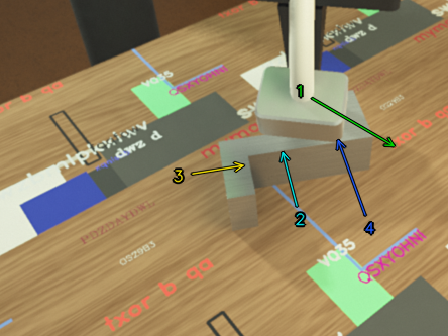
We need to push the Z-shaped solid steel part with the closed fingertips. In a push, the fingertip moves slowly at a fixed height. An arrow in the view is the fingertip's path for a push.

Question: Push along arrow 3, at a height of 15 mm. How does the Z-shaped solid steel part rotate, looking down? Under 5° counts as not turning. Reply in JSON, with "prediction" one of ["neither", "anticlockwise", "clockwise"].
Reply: {"prediction": "neither"}
